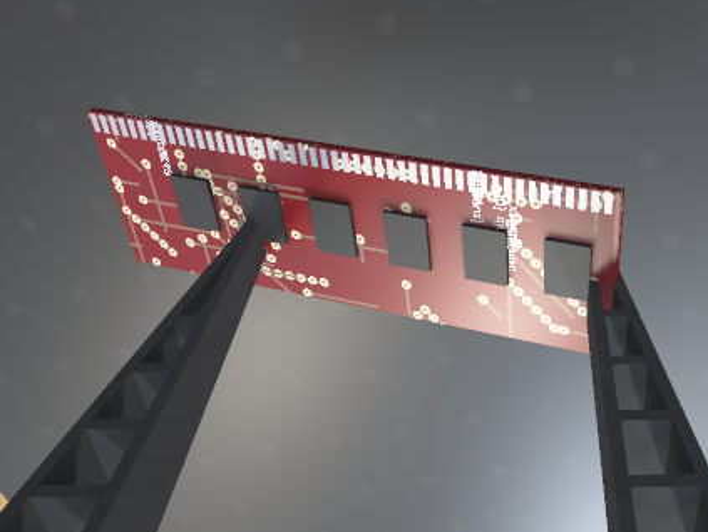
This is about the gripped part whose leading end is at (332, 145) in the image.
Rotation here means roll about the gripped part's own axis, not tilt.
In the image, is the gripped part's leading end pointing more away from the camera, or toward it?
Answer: toward
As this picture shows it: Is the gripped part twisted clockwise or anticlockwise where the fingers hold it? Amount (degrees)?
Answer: clockwise, 19°
